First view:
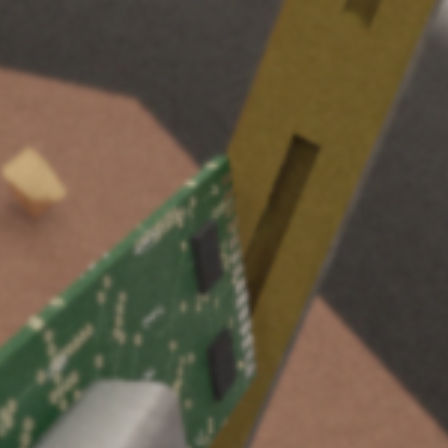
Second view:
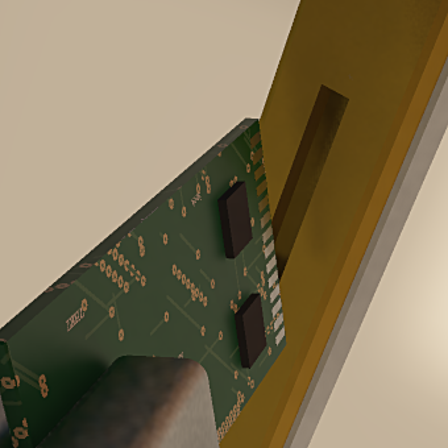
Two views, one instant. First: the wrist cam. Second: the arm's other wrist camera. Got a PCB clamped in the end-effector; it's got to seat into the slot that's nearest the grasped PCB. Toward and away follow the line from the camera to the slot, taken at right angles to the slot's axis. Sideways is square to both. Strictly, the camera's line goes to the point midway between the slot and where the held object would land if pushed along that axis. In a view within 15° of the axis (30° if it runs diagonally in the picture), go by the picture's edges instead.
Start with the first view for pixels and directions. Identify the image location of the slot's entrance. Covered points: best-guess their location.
(265, 244)
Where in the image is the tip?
(237, 270)
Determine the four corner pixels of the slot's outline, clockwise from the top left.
(293, 133), (321, 146), (239, 346), (213, 335)
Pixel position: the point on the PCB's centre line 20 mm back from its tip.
(184, 333)
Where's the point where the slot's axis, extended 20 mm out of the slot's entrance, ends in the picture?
(236, 295)
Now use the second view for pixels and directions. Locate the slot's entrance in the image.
(296, 195)
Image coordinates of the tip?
(267, 235)
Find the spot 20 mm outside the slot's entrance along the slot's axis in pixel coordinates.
(232, 254)
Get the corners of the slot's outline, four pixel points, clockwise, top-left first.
(321, 83), (349, 99), (274, 296), (248, 282)
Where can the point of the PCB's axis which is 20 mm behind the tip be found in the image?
(212, 300)
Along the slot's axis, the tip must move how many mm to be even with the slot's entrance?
12.6 mm
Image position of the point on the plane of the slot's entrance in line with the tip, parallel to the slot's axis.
(305, 200)
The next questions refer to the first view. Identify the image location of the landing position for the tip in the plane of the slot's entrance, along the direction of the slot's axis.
(256, 240)
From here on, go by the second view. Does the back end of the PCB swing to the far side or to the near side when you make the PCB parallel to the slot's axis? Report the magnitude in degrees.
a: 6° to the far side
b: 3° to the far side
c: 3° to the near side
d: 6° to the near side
a
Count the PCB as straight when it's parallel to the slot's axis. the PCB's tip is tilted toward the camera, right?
no
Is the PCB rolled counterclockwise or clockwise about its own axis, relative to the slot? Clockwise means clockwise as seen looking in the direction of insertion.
Counterclockwise
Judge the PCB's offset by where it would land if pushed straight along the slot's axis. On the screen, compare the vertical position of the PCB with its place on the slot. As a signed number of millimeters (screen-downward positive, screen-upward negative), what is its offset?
+1.3 mm
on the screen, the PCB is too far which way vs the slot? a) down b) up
a
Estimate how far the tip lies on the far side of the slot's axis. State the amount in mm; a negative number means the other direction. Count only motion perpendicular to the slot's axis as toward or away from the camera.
-0.5
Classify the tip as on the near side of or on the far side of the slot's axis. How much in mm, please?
0.5 mm to the near side
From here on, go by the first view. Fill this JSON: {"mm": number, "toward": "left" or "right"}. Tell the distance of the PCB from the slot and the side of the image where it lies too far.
{"mm": 1.3, "toward": "left"}
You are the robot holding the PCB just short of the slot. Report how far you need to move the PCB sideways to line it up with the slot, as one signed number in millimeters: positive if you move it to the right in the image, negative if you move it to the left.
+1.3 mm
